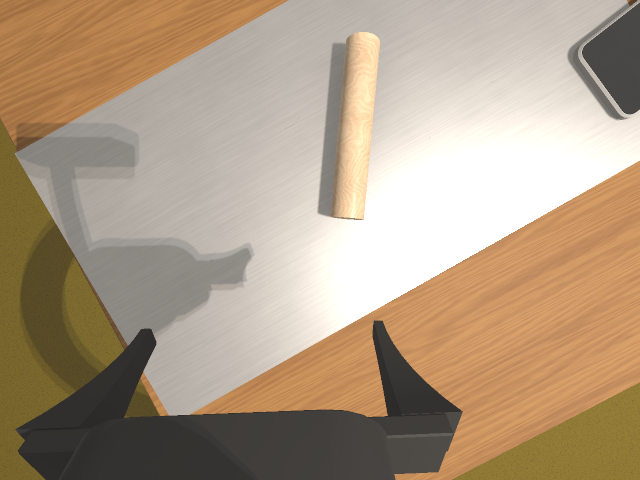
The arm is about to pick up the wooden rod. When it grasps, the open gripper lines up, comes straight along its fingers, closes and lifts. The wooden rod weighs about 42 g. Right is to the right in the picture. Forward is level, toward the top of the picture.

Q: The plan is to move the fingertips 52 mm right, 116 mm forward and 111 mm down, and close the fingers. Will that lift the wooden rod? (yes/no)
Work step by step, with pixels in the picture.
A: Open fingertips: (295, 134) and (415, 131)
Their height above the table: 16 mm
Way in: clear.
The fingers overlap it by 14 mm from their tips.
Width at the pads: 25 mm
Once gripped, the pads press on it about 10° from head-on.
Weight: about 42 g
Center of mass: (354, 131)
The pads can hold that.
Answer: yes
